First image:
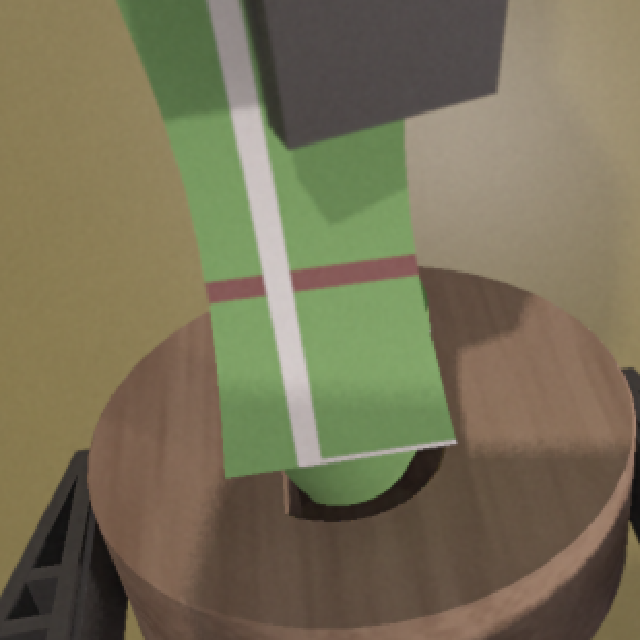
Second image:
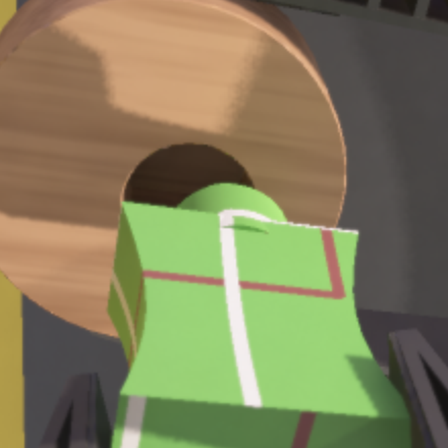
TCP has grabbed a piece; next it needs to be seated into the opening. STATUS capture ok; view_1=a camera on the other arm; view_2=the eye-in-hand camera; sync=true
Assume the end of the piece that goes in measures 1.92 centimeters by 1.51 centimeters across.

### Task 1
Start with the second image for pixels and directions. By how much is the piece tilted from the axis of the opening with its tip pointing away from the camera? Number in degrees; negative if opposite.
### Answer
0
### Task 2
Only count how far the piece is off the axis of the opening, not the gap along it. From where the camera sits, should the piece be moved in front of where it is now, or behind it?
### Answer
in front
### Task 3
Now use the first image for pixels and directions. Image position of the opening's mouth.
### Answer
(344, 448)
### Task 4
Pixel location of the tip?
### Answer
(345, 461)
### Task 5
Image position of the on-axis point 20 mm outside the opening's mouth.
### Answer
(318, 291)
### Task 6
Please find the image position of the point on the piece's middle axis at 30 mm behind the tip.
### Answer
(302, 195)
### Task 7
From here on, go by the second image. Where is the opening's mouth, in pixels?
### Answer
(189, 205)
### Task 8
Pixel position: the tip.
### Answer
(223, 218)
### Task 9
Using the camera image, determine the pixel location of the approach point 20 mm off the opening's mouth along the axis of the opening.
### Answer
(195, 273)
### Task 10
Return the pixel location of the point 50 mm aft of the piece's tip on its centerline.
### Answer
(253, 424)
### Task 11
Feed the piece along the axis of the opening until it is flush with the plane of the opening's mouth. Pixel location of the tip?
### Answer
(222, 209)
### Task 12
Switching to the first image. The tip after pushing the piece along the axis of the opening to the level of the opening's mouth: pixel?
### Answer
(349, 482)
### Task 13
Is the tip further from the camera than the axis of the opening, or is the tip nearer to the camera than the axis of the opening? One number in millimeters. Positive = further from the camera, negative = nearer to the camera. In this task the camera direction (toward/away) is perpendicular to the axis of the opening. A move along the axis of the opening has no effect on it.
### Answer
-5.3
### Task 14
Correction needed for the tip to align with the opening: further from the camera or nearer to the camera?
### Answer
Further
